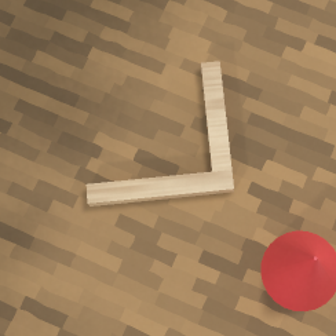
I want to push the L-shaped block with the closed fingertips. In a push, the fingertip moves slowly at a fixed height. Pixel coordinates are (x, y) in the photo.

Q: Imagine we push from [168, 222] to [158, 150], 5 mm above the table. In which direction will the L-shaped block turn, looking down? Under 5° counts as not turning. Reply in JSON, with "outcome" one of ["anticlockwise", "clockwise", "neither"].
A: {"outcome": "clockwise"}

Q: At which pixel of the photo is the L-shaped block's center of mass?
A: [185, 156]

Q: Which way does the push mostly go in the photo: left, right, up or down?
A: up
